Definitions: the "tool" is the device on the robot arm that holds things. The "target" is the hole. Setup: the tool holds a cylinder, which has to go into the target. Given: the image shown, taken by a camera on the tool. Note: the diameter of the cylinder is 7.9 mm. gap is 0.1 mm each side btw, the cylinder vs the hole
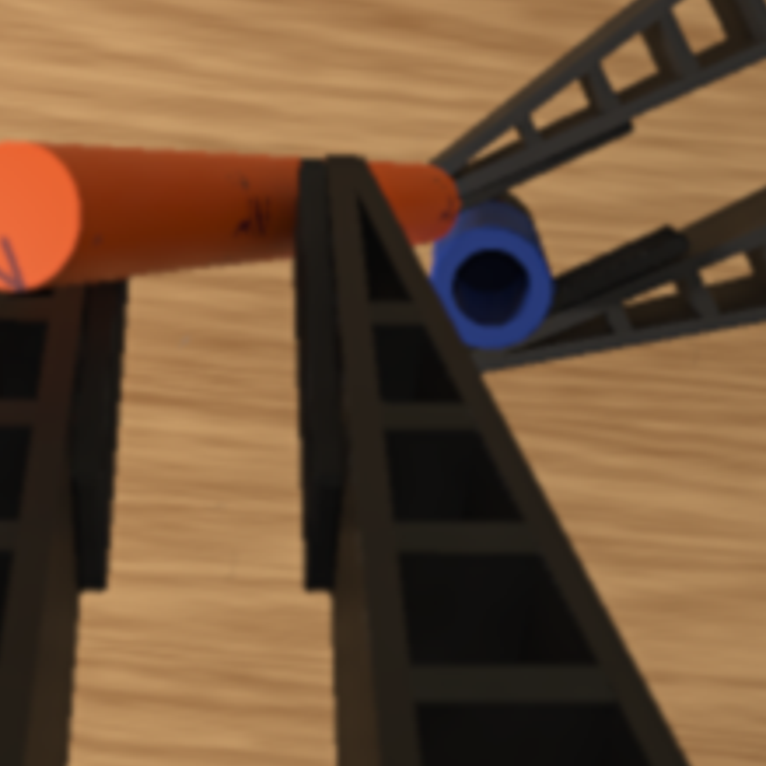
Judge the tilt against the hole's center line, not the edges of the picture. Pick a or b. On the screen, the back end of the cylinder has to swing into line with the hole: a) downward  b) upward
a
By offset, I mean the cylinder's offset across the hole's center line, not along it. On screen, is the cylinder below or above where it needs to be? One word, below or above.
above
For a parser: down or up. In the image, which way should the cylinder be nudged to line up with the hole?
down
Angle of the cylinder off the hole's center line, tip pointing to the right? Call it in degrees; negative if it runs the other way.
15
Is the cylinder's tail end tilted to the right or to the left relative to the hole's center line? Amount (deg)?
left, 15°
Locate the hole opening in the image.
[491, 287]
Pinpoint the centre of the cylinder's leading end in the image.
[419, 204]
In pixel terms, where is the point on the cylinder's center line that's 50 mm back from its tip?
[224, 209]
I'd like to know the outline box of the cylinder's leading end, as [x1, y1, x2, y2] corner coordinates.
[380, 163, 459, 244]
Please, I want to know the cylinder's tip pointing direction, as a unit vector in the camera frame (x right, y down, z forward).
[0.34, 0.05, 0.94]
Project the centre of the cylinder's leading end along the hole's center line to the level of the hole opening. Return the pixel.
[421, 193]
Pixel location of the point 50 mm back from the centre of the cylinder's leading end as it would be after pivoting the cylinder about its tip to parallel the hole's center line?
[403, 295]
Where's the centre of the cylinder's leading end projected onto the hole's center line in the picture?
[493, 303]
